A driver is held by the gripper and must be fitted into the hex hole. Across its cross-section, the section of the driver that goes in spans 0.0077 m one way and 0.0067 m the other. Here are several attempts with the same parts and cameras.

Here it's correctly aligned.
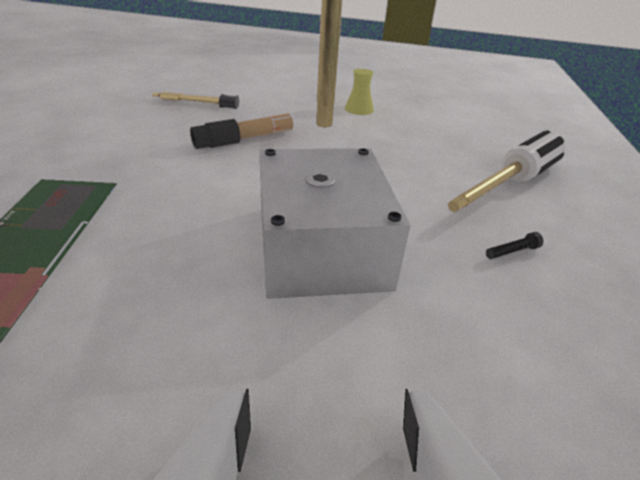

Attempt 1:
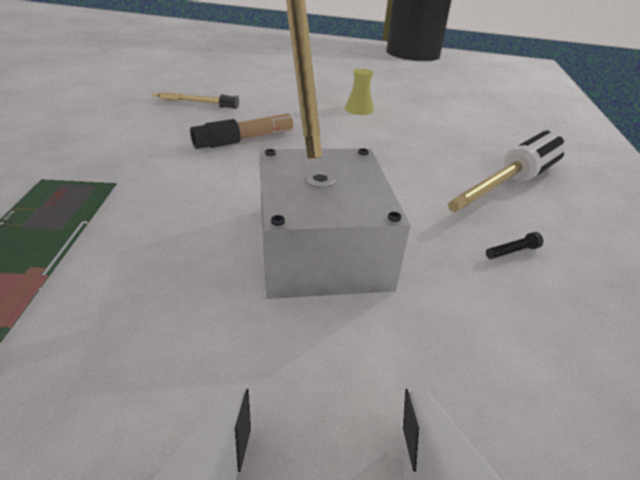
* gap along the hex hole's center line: 10.6 mm

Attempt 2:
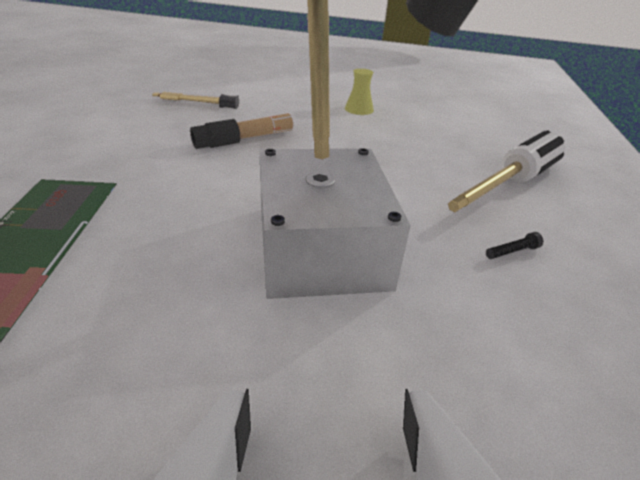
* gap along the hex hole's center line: 11.3 mm

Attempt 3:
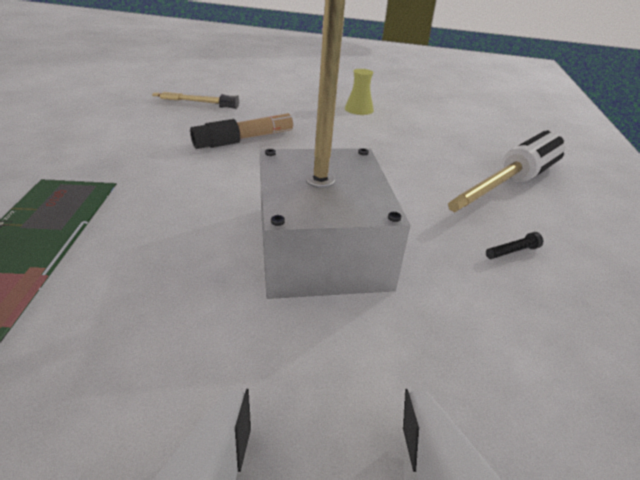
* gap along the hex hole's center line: 0.9 mm

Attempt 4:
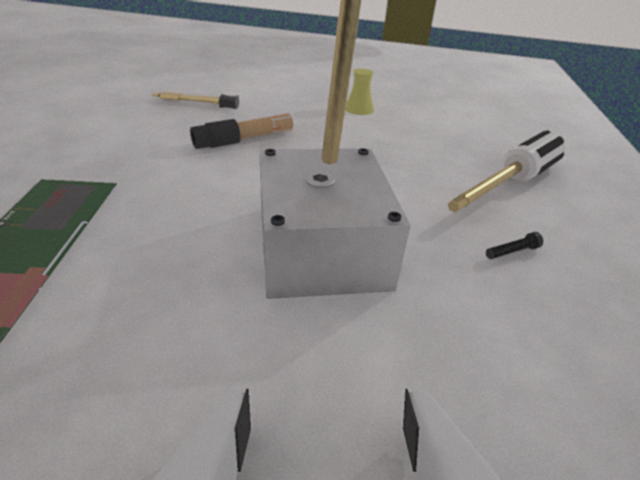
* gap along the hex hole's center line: 9.5 mm

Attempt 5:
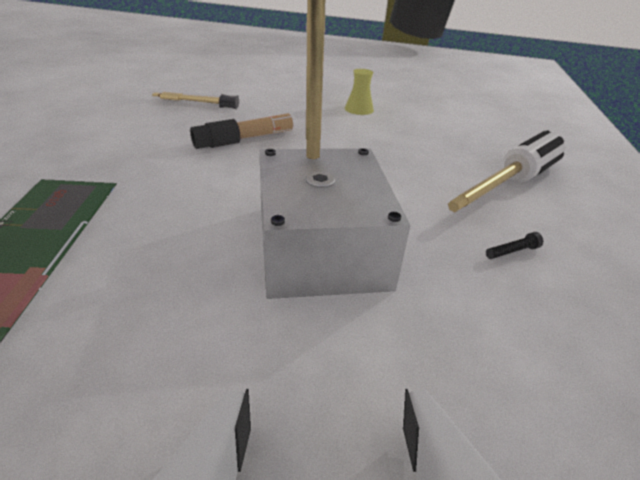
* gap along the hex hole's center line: 0.3 mm

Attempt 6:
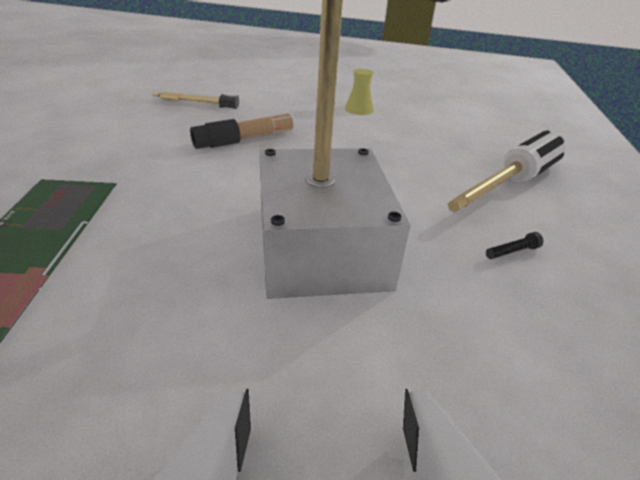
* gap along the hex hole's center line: 0.2 mm

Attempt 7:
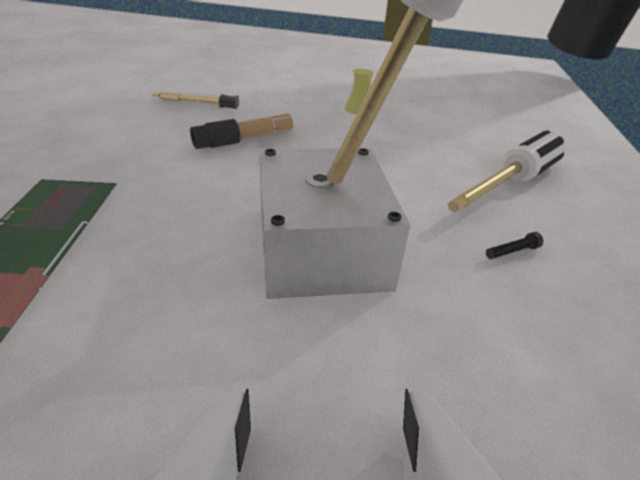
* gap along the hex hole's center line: 1.2 mm
